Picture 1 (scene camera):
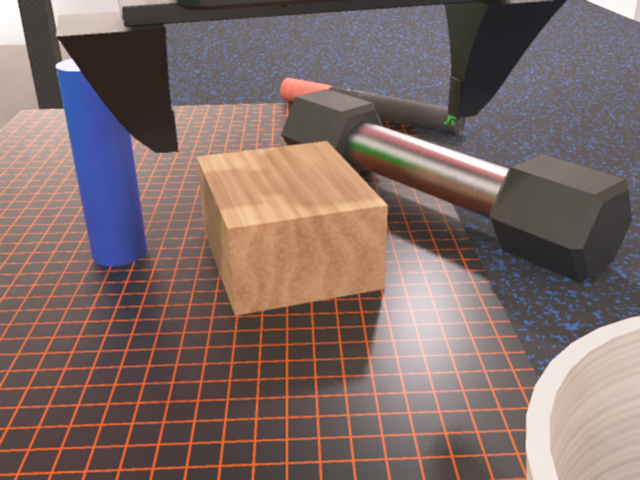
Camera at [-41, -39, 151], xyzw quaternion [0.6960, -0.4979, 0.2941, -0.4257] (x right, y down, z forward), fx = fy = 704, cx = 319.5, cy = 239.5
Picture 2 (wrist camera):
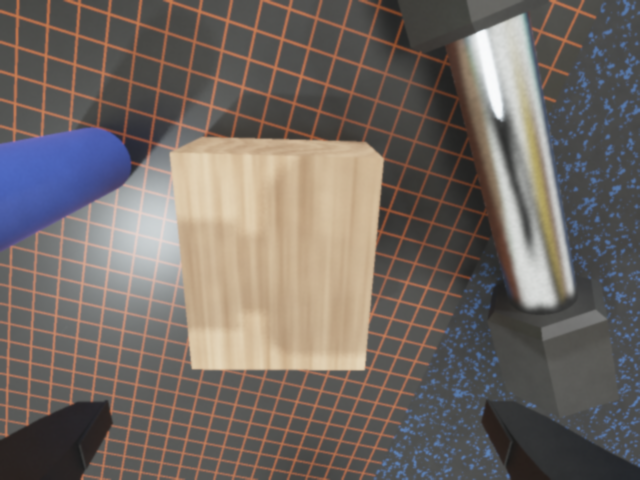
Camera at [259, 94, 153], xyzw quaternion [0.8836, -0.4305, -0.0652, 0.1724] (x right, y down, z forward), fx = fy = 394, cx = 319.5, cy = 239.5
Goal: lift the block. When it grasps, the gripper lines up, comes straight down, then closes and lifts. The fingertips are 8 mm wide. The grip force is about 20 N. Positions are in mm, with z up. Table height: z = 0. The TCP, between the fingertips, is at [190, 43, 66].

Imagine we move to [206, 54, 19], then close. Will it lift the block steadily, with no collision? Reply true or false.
true
